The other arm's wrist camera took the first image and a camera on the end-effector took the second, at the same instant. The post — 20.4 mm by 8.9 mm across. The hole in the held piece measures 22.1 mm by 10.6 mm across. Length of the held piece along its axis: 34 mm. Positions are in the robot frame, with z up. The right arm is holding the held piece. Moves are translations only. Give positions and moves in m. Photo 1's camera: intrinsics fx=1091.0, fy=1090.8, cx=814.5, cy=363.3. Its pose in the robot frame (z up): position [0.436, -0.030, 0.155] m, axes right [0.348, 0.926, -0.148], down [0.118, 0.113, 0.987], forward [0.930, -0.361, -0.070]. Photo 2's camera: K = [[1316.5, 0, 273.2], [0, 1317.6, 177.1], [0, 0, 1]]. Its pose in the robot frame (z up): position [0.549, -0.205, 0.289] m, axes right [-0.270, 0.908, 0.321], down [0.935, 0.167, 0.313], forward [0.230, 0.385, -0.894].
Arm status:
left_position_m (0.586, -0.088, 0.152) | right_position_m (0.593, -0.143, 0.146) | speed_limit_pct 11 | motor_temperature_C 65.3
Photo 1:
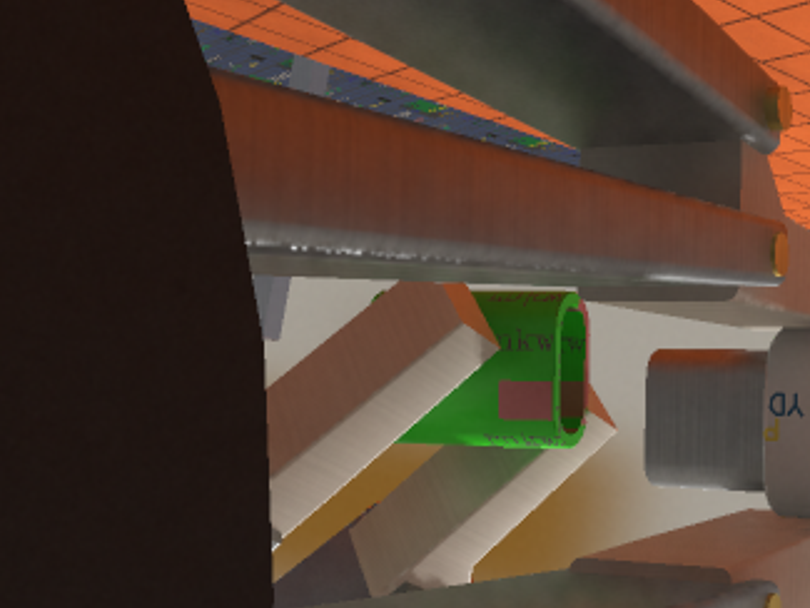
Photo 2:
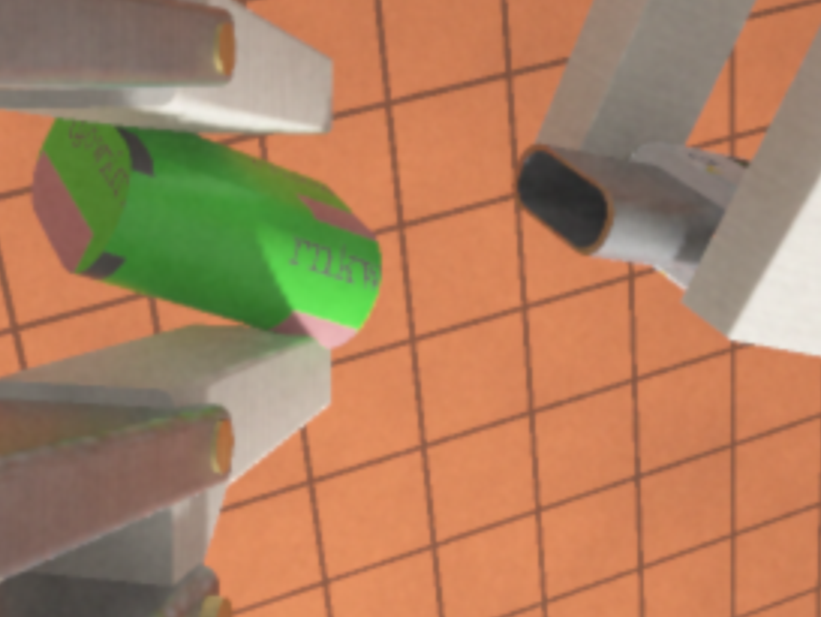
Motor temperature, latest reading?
65.3 C
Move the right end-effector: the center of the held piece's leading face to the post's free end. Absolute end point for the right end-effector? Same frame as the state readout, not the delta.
(0.578, -0.117, 0.152)
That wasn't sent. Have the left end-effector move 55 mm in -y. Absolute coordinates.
(0.586, -0.143, 0.152)
